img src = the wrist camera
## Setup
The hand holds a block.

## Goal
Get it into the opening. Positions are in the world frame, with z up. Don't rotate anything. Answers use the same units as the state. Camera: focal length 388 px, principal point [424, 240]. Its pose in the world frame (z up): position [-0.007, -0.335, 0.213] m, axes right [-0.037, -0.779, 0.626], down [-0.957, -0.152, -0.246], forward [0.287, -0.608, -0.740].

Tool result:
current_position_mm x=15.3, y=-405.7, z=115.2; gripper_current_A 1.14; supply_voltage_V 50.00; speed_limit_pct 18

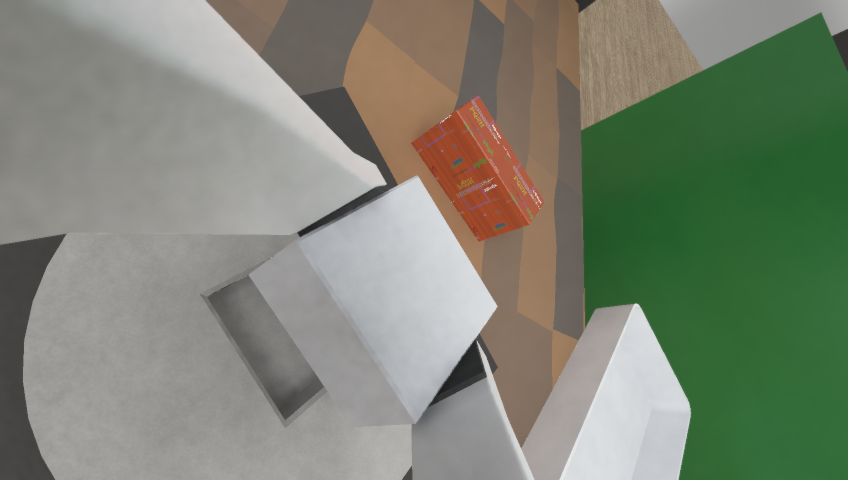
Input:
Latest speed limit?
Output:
18%
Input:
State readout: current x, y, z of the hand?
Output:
x=15.3, y=-405.7, z=115.2
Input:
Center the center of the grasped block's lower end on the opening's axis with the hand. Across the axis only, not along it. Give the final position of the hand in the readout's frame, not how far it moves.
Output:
x=14.3, y=-404.1, z=115.2
